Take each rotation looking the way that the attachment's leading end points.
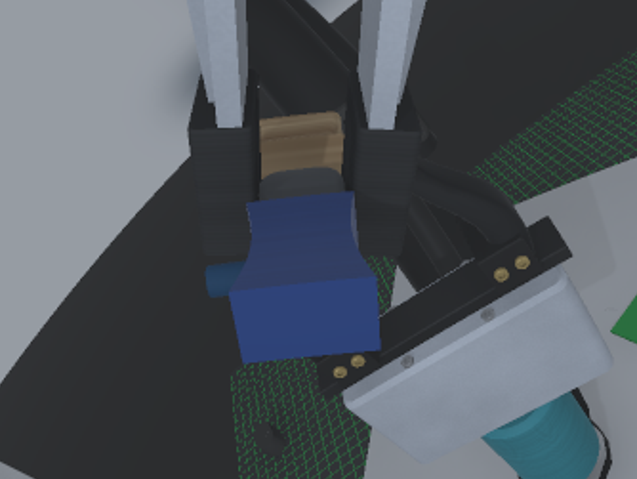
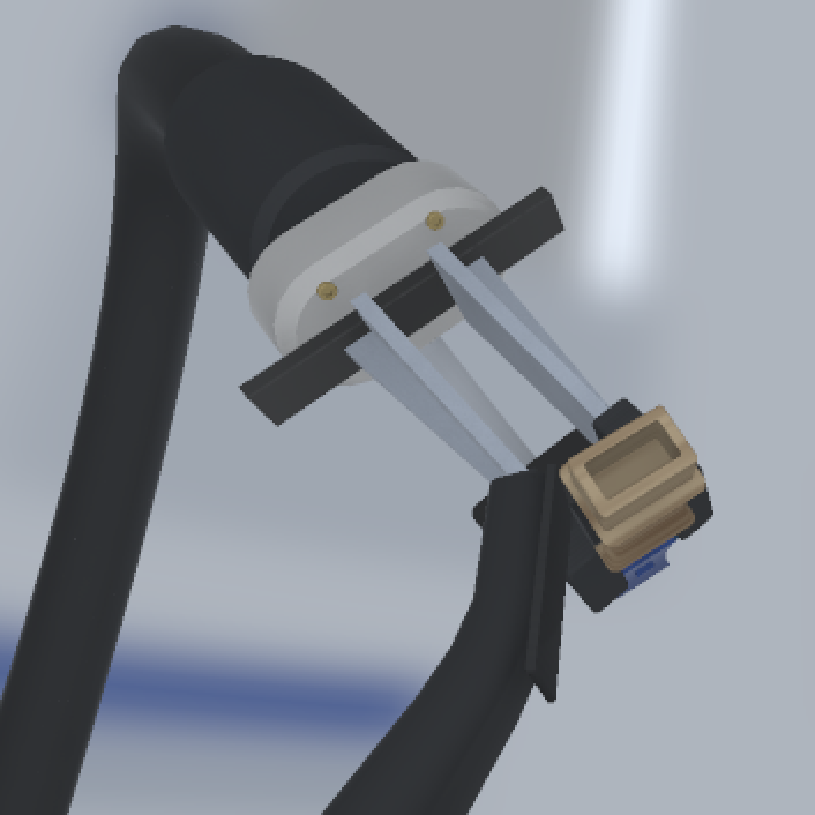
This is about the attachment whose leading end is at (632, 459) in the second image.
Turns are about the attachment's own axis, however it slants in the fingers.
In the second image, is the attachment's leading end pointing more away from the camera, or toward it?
Toward

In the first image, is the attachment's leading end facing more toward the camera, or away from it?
Away

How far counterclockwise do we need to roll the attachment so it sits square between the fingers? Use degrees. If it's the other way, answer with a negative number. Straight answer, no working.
-7
